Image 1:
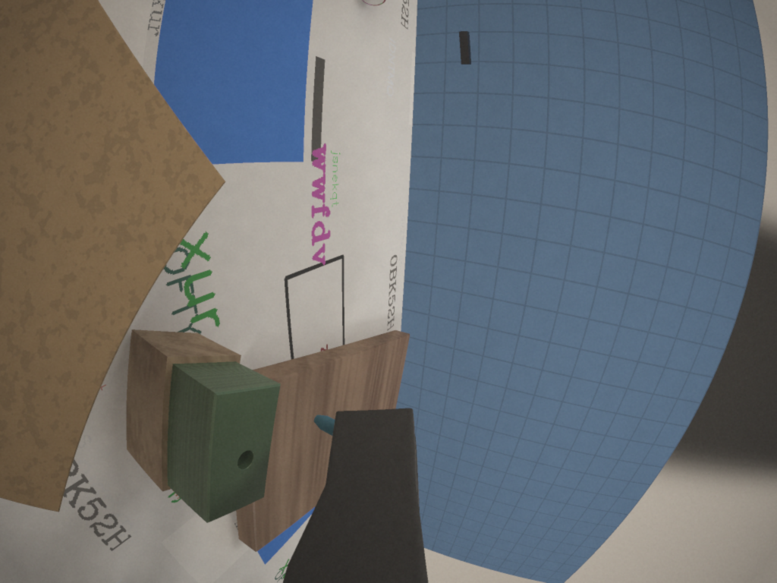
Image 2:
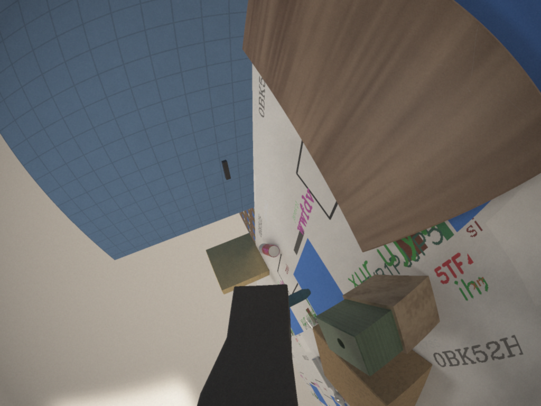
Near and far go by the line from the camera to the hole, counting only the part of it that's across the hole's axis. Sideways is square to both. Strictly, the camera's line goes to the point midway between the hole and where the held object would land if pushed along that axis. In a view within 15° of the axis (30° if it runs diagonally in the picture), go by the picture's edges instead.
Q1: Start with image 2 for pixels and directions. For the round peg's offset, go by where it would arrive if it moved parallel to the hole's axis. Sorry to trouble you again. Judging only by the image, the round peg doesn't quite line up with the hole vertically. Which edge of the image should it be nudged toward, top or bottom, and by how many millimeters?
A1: Bottom, 26.0 mm
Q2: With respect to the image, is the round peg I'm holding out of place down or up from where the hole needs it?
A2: up
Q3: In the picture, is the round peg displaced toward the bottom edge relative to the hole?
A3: No
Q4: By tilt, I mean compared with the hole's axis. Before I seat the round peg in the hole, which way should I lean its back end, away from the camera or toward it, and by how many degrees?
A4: Away from the camera, by 5 degrees.
